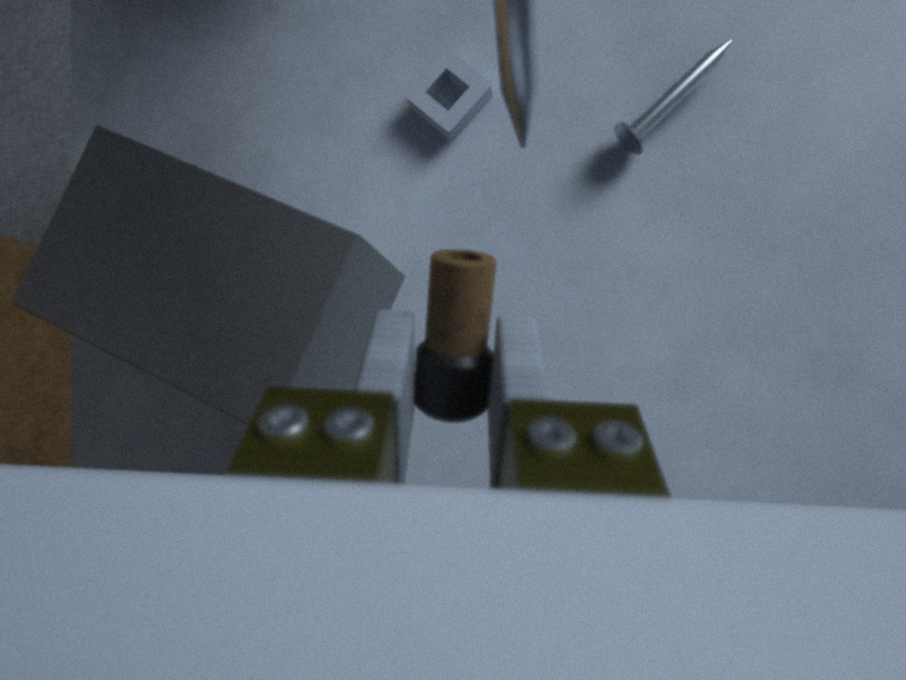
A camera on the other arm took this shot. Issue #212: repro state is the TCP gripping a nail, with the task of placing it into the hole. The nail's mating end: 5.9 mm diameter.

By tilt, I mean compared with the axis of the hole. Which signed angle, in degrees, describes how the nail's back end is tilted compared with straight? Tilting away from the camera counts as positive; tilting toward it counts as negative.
-12°
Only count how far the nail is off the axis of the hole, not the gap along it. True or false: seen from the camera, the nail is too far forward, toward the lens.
True
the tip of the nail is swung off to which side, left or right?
right
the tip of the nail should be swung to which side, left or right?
left
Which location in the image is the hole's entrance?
(464, 256)
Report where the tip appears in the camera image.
(523, 147)
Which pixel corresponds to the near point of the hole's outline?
(462, 260)
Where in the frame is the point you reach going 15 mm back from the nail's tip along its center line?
(516, 42)
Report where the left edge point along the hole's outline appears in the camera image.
(445, 254)
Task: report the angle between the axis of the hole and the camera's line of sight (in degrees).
77 deg
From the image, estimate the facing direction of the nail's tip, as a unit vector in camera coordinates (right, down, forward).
[0.13, 0.84, 0.53]
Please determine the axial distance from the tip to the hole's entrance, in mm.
19.0 mm
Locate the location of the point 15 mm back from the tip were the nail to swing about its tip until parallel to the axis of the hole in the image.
(536, 42)
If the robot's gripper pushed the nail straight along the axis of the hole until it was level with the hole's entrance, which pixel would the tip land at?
(509, 263)
